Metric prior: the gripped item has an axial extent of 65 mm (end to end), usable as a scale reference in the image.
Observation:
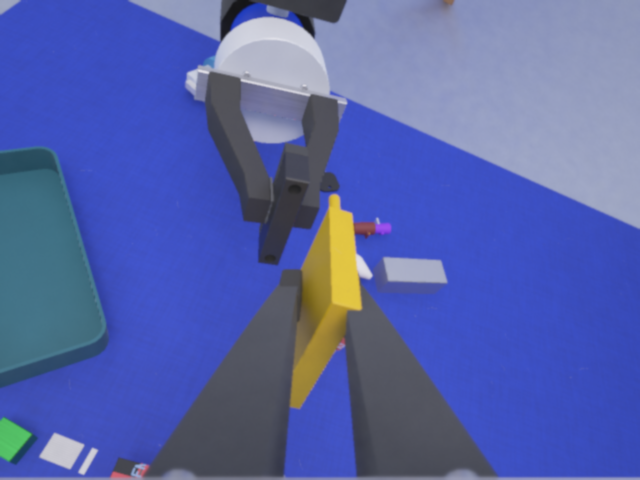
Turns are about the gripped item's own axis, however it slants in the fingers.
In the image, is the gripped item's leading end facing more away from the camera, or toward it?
Away
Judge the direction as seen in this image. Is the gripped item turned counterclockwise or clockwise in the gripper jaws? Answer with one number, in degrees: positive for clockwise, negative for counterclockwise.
20
